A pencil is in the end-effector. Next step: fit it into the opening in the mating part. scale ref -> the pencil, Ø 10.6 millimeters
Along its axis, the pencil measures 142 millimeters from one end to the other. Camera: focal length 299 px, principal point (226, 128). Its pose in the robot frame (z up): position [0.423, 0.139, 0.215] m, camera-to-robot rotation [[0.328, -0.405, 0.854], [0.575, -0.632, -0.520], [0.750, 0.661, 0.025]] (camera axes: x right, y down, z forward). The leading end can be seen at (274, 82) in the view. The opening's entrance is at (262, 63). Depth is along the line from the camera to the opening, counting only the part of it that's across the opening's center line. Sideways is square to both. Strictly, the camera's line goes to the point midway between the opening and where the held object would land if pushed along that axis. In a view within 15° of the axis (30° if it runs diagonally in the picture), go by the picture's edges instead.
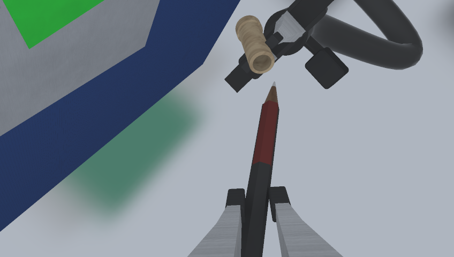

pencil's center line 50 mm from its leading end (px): (266, 138)
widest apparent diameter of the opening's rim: 19 px
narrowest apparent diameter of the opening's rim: 16 px
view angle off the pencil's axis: 37 degrees
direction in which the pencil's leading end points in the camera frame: [0.20, -0.70, 0.68]
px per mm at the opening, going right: 1.5
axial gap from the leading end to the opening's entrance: 19 mm
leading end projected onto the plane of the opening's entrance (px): (267, 65)
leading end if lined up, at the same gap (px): (268, 79)
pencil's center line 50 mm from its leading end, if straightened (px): (297, 138)
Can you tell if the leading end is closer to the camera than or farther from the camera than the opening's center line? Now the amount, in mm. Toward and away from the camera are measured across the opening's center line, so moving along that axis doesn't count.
farther, 4 mm
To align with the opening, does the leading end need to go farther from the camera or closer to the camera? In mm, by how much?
closer, 4 mm
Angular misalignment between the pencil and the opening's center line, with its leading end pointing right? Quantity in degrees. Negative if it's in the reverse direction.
+18
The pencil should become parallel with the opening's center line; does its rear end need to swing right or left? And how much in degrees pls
right, 18 degrees
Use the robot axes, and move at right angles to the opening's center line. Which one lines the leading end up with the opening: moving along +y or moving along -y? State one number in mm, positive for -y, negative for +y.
+1
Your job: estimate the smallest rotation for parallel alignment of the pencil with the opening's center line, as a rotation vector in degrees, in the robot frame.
[-6, 15, -10]
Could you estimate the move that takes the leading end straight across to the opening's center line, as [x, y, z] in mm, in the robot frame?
[-2.5, -0.5, -3.8]
